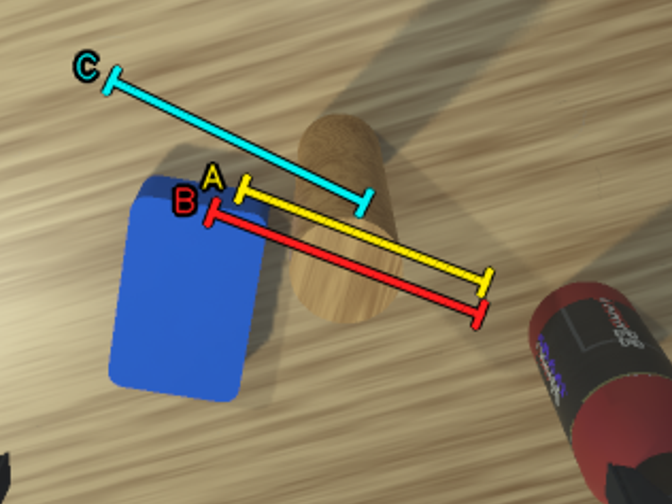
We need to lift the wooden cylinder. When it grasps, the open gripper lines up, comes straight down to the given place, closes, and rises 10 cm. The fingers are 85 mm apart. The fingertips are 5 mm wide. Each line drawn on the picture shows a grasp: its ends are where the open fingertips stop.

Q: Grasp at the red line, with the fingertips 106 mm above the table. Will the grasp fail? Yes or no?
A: No
